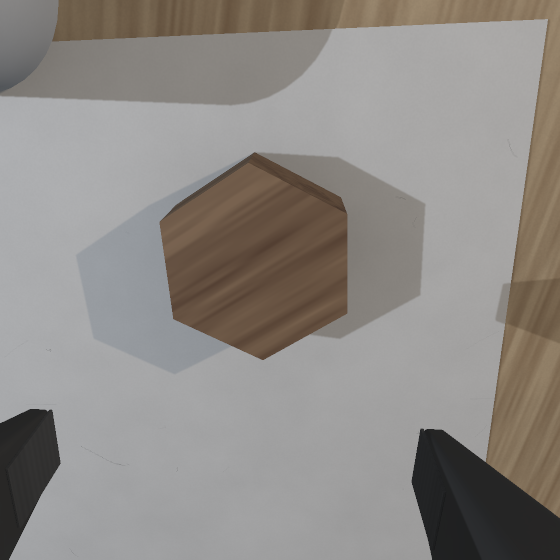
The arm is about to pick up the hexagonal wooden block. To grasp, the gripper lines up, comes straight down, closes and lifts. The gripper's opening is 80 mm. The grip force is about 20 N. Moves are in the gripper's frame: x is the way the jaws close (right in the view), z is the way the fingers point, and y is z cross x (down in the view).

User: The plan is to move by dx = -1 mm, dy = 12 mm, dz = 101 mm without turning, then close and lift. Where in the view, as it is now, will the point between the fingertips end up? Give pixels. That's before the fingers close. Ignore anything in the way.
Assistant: (259, 305)

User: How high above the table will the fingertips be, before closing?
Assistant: 12 mm

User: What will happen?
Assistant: It's held firmly, and lifts cleanly.

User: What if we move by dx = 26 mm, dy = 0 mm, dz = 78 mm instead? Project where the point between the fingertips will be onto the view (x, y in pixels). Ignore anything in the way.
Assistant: (329, 305)

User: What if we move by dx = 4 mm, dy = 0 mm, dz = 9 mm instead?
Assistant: (257, 421)

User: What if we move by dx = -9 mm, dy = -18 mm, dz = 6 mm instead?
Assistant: (199, 357)

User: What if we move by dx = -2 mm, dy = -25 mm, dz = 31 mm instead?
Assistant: (242, 290)

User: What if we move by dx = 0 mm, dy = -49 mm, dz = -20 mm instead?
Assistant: (221, 269)

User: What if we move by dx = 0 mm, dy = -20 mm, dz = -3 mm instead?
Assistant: (233, 376)

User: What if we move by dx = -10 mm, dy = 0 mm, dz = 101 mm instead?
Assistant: (239, 277)
